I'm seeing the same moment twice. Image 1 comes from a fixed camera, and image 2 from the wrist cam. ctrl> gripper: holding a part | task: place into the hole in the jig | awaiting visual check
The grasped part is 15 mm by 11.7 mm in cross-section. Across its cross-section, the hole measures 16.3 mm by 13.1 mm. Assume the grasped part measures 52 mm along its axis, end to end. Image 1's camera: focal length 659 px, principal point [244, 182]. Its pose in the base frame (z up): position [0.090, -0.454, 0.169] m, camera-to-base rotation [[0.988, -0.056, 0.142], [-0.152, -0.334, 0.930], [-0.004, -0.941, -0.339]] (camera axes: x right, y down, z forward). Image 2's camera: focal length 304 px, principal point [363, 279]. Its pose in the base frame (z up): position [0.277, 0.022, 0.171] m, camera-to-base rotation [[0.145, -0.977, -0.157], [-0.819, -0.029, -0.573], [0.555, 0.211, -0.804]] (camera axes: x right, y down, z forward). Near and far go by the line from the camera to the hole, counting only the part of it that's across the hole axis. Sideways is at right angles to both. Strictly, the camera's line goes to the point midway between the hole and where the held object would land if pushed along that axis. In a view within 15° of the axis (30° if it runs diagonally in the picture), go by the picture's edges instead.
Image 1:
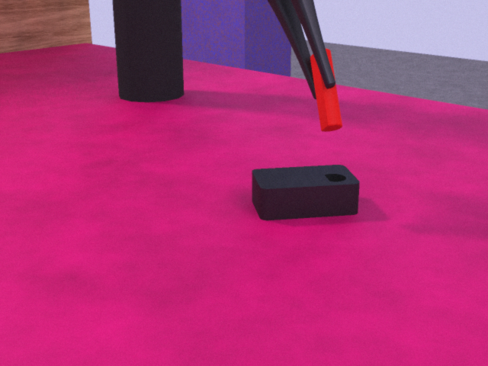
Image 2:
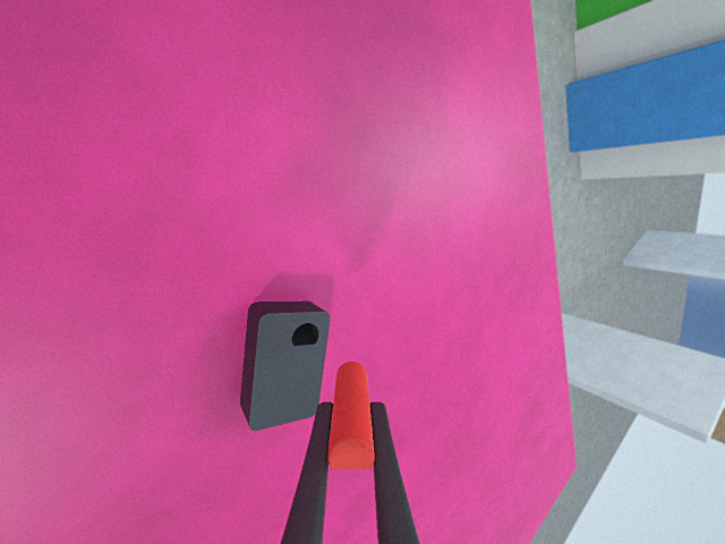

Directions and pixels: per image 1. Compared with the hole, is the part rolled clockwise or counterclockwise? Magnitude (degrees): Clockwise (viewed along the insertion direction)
Counterclockwise, 8°

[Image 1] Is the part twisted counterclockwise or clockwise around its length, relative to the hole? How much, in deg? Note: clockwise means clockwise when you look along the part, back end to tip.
Counterclockwise, 8°

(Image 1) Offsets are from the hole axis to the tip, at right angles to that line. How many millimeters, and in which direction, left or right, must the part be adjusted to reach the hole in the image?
3.4 mm, right

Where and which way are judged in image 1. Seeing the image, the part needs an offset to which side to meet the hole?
The right

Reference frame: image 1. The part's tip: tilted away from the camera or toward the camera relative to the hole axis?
Toward

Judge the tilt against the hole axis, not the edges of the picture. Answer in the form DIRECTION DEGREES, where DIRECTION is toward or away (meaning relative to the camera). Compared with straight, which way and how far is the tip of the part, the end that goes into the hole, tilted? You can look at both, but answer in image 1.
toward 30

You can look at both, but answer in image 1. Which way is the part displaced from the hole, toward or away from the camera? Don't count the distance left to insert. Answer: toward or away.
toward

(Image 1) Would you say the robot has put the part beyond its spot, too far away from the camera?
No

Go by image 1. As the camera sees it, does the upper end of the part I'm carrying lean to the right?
No

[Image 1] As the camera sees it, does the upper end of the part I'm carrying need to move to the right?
Yes

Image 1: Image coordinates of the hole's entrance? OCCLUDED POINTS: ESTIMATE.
[334, 177]

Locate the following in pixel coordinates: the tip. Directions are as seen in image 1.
[331, 128]

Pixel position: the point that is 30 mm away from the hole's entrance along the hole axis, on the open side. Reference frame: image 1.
[336, 134]

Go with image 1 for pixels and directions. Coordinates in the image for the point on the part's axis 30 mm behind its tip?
[324, 84]

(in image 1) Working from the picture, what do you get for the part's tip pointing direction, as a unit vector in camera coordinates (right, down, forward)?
[0.12, 0.97, -0.20]

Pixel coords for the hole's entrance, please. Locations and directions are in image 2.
[305, 336]

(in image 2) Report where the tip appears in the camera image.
[351, 375]

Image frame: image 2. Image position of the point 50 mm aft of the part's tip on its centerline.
[351, 454]

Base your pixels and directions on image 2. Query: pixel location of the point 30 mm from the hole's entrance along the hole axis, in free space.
[330, 359]

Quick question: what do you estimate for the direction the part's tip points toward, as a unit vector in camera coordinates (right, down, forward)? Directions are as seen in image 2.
[-0.03, -0.20, 0.98]

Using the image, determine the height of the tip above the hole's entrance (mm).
36.8 mm

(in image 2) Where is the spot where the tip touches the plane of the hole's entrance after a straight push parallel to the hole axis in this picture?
[318, 345]

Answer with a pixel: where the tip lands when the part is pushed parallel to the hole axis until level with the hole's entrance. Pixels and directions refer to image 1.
[328, 182]
